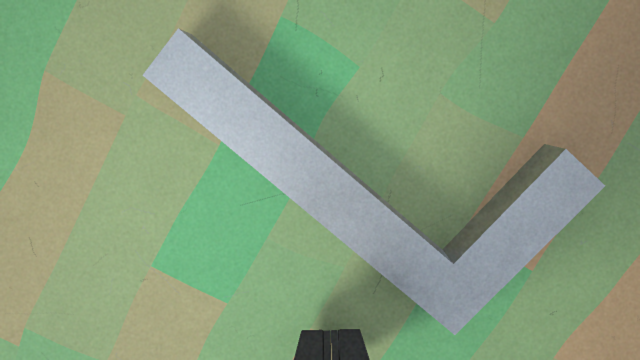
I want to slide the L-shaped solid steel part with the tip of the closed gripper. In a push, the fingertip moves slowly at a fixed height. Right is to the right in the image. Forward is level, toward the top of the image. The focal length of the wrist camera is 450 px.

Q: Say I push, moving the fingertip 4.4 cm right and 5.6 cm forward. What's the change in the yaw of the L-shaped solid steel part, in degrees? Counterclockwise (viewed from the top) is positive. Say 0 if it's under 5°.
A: 32
